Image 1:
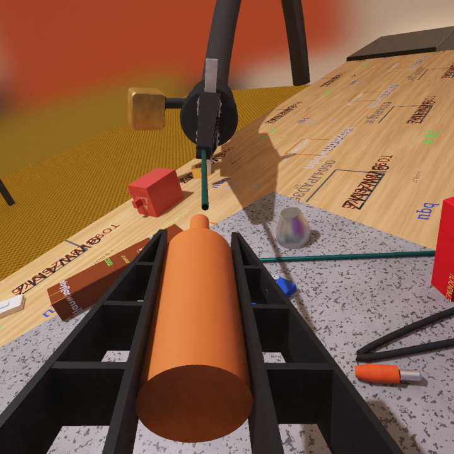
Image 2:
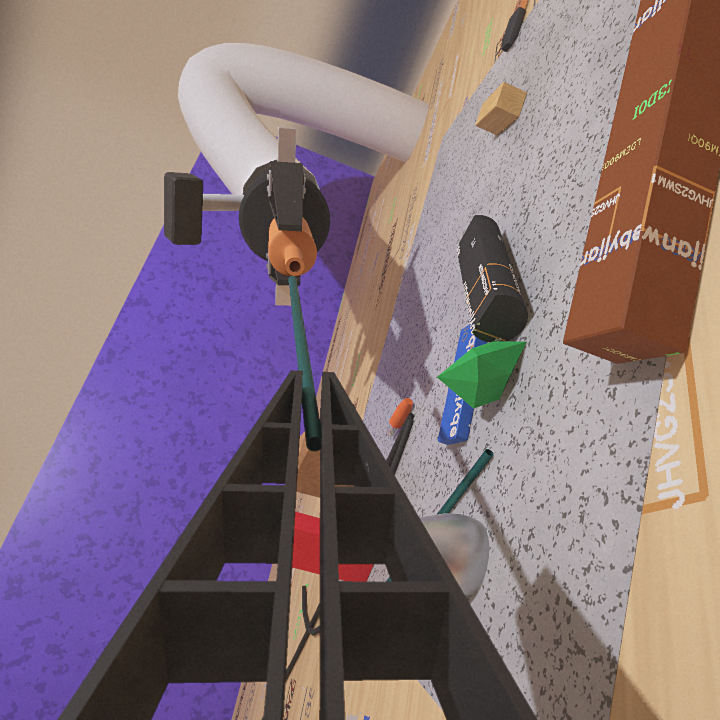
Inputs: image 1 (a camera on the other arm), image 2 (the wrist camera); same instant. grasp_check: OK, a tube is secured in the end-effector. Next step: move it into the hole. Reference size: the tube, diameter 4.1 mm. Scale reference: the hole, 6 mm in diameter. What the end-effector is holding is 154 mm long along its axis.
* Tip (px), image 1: (205, 207)
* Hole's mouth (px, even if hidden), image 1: (199, 222)
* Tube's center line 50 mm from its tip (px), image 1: (204, 178)
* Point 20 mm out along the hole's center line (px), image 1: (200, 207)
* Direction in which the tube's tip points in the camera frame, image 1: [0.07, 0.44, -0.90]
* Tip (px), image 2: (292, 279)
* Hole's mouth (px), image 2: (295, 266)
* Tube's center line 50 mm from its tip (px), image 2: (296, 309)
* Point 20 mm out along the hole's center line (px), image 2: (296, 276)
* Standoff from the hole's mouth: 17 mm
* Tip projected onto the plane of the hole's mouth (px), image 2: (291, 271)
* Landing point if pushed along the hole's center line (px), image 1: (205, 219)
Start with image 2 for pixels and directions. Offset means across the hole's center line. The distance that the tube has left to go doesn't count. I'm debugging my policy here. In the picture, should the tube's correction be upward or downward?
Upward
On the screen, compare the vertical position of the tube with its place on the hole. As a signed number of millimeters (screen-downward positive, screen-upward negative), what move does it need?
-3 mm
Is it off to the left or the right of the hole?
left
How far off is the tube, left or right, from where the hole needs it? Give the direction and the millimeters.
2 mm left
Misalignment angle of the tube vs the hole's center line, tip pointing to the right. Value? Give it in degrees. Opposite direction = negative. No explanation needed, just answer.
0
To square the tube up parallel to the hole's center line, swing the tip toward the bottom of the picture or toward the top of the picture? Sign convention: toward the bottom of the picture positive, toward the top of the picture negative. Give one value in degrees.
0
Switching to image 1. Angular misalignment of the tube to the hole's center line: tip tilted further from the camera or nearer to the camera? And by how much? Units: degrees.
0 degrees
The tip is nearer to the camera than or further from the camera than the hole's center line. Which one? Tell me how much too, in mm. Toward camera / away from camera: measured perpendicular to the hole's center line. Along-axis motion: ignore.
Nearer, 2 mm
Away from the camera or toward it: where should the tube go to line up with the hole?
Away from it
